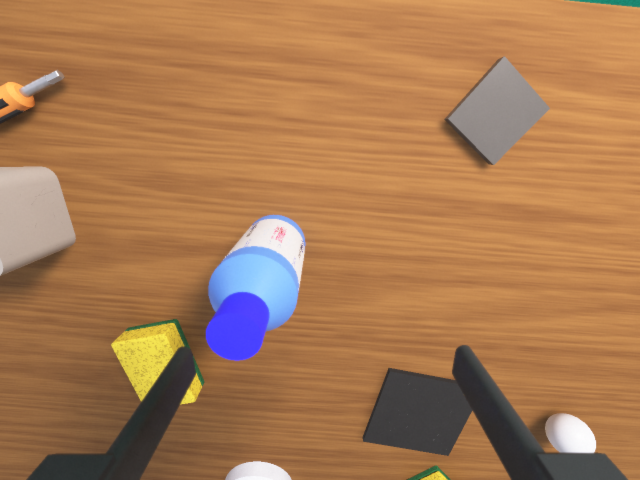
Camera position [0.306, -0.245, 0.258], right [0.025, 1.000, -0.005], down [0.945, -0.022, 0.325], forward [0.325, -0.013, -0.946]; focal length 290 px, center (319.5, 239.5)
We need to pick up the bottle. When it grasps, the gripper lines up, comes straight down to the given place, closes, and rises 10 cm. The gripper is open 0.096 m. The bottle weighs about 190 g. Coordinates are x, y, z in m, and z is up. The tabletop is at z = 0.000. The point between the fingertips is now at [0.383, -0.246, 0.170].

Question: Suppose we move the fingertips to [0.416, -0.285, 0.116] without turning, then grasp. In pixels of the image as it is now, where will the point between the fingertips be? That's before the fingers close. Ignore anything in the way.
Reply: [258, 340]

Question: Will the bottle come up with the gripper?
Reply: No
